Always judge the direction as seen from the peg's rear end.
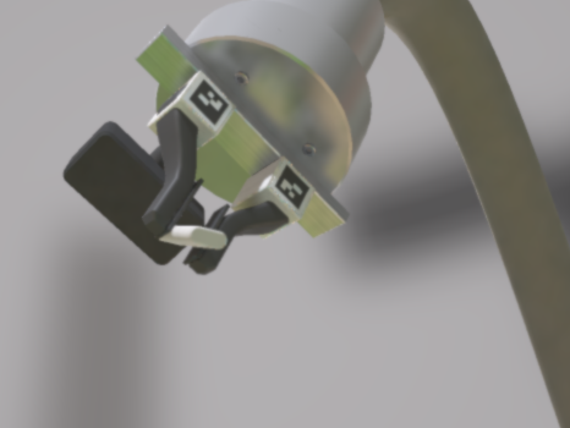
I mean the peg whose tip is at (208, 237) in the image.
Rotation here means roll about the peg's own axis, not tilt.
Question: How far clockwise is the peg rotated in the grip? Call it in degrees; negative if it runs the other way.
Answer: 29
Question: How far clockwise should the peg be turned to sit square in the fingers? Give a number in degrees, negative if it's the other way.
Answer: -29
